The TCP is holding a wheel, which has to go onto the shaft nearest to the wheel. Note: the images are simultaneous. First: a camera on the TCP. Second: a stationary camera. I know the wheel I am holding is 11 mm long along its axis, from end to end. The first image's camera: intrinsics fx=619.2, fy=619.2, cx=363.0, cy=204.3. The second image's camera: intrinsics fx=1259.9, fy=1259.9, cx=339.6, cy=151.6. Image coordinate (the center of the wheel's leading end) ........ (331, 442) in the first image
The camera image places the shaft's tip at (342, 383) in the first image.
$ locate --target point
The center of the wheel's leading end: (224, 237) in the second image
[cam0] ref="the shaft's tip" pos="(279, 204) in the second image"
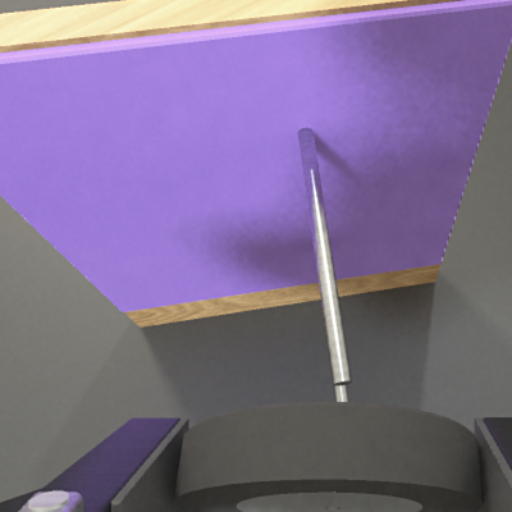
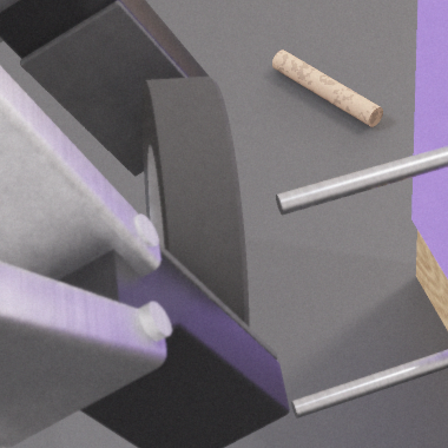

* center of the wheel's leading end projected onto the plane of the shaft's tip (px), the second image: (274, 222)
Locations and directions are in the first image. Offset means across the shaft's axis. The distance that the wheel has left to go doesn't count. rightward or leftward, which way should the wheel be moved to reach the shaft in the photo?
rightward
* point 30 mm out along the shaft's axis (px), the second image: (100, 256)
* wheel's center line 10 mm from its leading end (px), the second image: (165, 242)
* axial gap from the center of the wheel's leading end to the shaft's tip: 8.9 mm
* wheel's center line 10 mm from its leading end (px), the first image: (330, 500)
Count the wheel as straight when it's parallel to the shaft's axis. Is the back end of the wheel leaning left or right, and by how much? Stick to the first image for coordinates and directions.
Left, 9°
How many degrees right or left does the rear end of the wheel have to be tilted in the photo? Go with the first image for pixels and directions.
9° right.
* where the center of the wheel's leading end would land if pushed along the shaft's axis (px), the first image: (325, 395)
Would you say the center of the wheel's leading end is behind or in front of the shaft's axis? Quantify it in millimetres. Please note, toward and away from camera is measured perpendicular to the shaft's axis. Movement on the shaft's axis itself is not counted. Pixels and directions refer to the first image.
behind, 7.7 mm
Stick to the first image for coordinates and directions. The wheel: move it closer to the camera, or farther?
Closer
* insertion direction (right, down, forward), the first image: [-0.16, -0.87, 0.46]
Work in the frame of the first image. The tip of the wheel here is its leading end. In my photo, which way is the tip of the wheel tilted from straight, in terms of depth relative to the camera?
Away from the camera
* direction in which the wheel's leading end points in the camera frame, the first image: [0.00, -0.83, 0.56]
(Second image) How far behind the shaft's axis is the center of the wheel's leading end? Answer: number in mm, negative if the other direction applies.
+8.1
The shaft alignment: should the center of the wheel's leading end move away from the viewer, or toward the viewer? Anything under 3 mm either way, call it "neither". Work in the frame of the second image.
toward
